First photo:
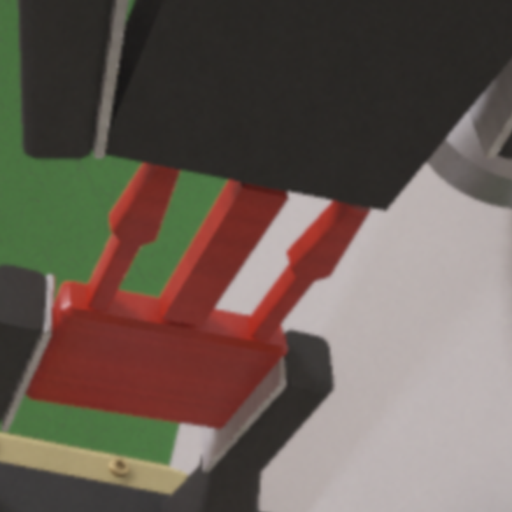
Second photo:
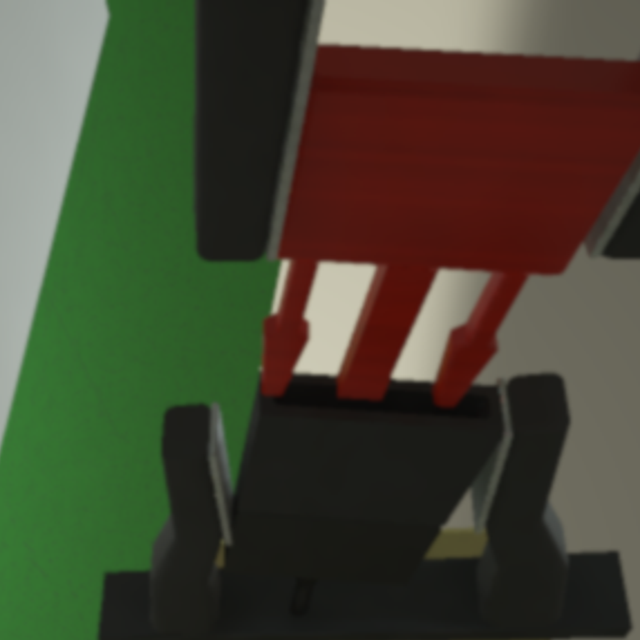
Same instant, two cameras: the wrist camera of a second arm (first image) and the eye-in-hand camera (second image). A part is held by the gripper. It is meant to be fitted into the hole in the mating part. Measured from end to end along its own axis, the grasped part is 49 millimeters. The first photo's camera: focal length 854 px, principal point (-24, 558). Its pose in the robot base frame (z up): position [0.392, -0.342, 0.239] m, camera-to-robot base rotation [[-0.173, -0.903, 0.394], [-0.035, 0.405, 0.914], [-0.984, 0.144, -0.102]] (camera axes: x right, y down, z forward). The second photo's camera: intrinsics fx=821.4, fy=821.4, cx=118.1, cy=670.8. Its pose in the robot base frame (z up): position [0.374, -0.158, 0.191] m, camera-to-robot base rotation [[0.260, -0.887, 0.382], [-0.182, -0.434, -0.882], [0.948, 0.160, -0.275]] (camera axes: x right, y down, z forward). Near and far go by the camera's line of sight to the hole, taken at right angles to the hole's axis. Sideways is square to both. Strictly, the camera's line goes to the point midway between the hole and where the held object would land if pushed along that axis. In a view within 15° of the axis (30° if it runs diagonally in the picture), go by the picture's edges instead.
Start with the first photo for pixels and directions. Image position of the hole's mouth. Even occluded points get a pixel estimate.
(243, 157)
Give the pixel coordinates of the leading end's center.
(265, 178)
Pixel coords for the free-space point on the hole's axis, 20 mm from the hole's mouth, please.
(176, 270)
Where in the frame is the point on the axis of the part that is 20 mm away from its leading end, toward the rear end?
(196, 287)
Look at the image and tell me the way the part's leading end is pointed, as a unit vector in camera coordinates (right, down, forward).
[0.23, -0.44, -0.87]
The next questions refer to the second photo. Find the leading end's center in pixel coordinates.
(358, 389)
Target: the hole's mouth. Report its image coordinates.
(381, 400)
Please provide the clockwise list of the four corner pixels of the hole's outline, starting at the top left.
(273, 381), (488, 395), (491, 419), (273, 404)
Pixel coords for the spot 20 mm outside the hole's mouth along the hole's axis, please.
(423, 300)
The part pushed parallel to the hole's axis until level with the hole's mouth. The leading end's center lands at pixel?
(354, 398)
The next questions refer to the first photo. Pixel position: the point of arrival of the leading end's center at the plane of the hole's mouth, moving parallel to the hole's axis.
(273, 164)
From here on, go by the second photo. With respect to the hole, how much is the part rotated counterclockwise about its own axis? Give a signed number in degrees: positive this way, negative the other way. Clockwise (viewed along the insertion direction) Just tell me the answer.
0.9
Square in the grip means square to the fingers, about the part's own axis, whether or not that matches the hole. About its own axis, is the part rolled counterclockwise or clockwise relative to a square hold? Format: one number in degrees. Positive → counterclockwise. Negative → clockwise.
-4.1
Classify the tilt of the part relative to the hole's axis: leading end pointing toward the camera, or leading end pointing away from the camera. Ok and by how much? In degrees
0.9° away
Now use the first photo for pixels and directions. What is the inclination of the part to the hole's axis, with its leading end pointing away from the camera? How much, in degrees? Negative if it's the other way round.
1.4
